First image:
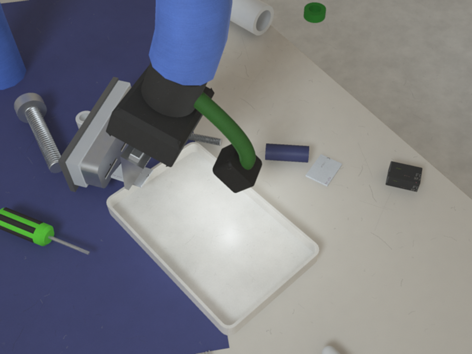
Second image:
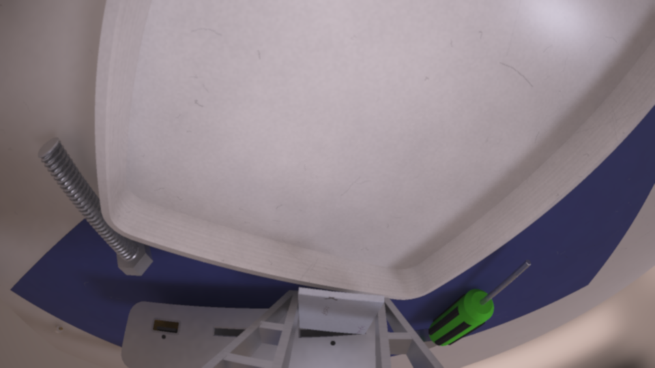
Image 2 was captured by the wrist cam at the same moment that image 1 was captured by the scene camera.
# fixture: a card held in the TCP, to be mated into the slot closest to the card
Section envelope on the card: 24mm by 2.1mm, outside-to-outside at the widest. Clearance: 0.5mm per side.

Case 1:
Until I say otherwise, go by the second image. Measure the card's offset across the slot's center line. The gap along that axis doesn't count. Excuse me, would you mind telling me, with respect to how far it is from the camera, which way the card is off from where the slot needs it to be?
Too near the camera
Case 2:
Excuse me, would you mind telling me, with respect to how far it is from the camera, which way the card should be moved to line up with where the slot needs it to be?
Farther from the camera
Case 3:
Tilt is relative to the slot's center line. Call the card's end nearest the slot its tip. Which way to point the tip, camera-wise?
Away from the camera.
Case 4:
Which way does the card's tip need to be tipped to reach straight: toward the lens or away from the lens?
Away from the lens, by 2°.
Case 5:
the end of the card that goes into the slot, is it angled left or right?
left
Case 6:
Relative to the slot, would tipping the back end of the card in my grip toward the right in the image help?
No
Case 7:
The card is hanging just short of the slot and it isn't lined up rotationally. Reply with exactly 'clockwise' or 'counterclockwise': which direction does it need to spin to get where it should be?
counterclockwise
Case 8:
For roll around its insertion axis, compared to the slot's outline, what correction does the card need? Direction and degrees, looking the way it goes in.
Counterclockwise 9°
